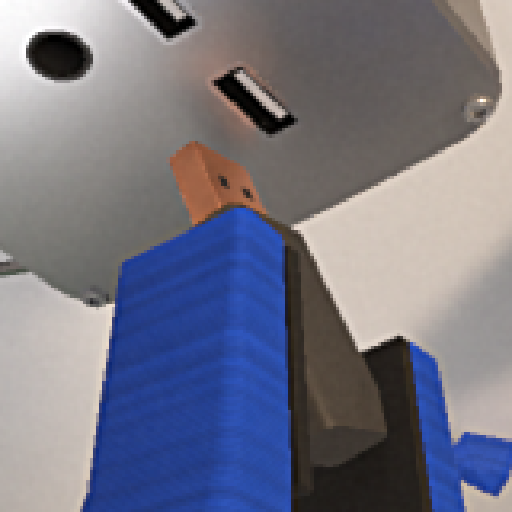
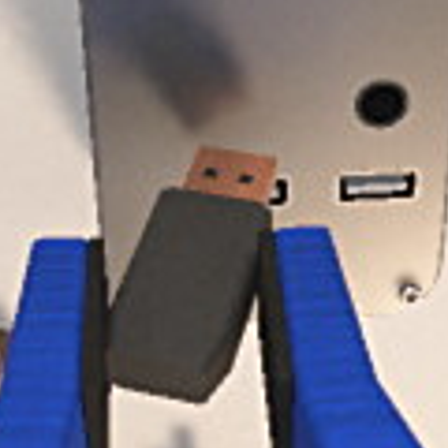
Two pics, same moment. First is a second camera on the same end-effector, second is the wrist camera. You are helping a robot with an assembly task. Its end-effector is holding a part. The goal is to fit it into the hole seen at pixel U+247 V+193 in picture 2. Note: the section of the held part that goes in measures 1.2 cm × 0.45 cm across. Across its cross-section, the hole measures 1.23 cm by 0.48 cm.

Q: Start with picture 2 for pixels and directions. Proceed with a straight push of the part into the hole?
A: Not yet. Swing the part's rear end 19 deg to the right and 9 deg nearer to the camera, pivoting on its tip. Move the part 1 mm to the right and 9 mm further from the camera. Then push it straight in.

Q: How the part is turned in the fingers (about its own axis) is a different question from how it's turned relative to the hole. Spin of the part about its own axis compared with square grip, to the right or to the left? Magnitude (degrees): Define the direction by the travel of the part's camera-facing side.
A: Left, 2 deg
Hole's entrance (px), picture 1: (255, 102)
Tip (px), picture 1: (207, 163)
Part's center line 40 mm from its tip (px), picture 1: (329, 435)
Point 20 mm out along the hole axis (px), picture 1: (257, 220)
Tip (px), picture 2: (238, 160)
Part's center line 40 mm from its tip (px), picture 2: (159, 369)
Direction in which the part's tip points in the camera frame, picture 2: [0.29, -0.62, 0.72]
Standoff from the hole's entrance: 4 mm
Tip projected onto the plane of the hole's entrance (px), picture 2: (236, 145)
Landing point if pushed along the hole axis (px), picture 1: (208, 139)
